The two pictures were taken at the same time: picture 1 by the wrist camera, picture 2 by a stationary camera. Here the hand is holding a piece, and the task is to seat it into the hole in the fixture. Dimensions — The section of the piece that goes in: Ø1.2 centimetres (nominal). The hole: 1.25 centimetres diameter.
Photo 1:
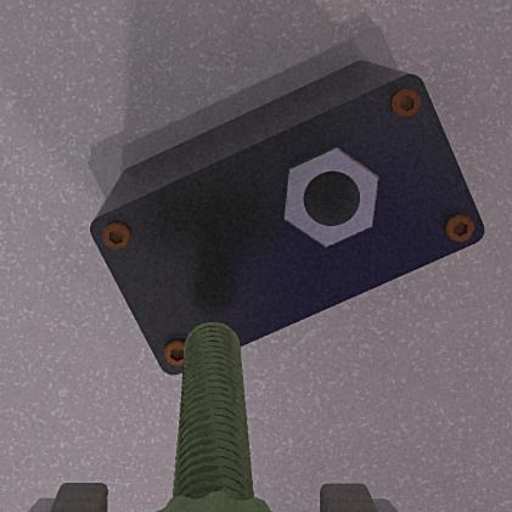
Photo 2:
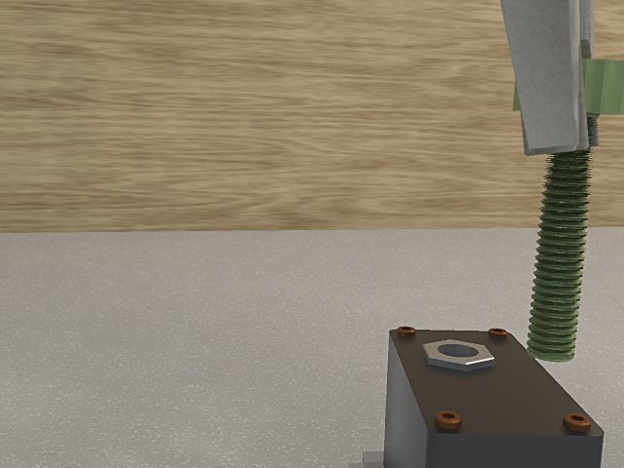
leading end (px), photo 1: [212, 346]
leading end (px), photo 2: [549, 354]
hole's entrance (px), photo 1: [331, 198]

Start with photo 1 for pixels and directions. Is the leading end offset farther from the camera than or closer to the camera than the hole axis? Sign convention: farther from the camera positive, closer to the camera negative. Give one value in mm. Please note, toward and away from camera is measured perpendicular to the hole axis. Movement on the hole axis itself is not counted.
22.3

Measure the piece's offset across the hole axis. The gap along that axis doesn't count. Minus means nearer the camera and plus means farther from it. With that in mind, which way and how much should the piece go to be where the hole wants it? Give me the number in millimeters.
-22.3 mm
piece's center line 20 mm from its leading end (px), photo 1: [212, 402]
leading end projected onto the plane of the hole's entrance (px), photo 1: [212, 322]

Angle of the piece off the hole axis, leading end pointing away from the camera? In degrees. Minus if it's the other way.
-1
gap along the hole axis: 11.5 mm
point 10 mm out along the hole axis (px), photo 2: [459, 318]
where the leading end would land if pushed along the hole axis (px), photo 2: [546, 398]
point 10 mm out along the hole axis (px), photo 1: [340, 211]

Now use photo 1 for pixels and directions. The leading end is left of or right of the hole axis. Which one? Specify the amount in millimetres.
31.9 mm left

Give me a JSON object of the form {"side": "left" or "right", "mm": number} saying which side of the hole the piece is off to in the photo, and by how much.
{"side": "left", "mm": 31.9}
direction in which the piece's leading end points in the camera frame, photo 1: [-0.01, -0.18, 0.98]
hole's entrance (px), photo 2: [457, 350]

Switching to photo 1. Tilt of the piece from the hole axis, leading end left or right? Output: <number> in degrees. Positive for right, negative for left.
0
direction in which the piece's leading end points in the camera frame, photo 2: [-0.04, 0.99, 0.16]
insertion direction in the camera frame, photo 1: [0.00, -0.16, 0.99]

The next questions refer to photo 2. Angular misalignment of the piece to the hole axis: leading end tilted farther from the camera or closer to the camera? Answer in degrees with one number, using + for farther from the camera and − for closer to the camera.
0
